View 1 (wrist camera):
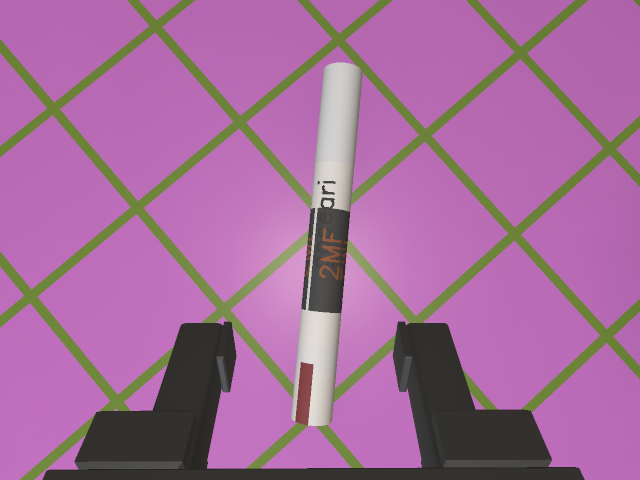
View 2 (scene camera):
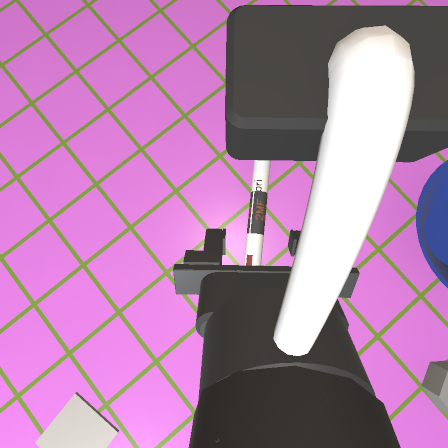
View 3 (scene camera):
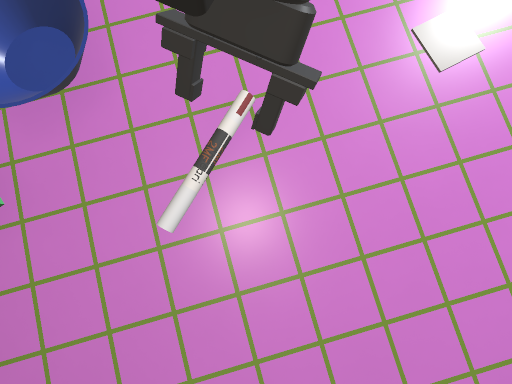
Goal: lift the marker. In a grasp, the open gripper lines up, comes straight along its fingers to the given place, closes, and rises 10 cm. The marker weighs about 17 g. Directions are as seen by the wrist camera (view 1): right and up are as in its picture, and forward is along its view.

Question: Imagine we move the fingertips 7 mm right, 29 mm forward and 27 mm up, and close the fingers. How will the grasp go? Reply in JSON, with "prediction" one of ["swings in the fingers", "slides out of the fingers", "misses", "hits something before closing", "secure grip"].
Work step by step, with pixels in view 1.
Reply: Open fingertips: (266, 248) and (399, 248)
Their height above the table: 19 mm
Way in: clear.
The fingers overlap it by 2 mm from their tips.
They meet a corner or a slope.
That's too steep for friction to hold.
Answer: {"prediction": "slides out of the fingers"}

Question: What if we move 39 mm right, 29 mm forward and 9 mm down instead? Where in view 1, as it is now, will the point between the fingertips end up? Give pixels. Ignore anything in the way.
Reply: (419, 346)
